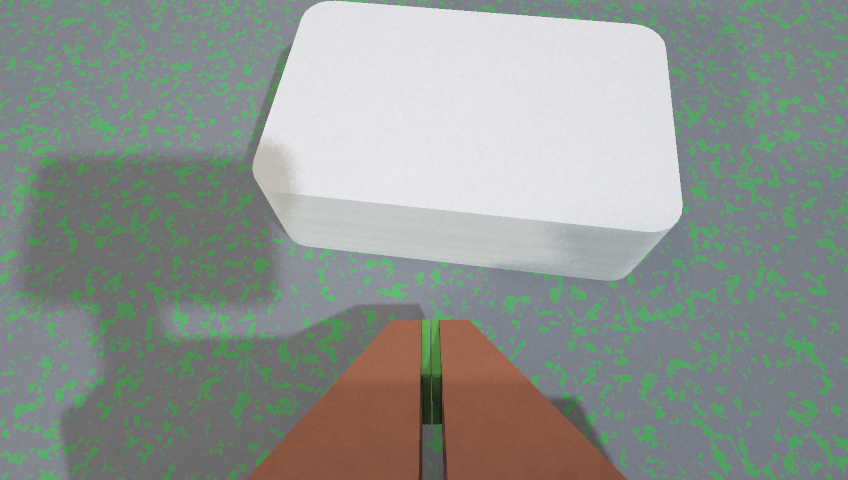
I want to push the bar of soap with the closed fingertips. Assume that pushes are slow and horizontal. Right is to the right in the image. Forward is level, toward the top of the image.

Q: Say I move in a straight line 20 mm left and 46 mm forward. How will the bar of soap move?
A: It slides, and turns clockwise by about 25° (seen from above).

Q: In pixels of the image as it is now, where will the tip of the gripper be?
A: (348, 159)

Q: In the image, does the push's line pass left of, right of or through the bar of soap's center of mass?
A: Left of it

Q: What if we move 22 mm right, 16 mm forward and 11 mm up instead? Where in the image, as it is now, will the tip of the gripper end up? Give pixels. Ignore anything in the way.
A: (539, 249)
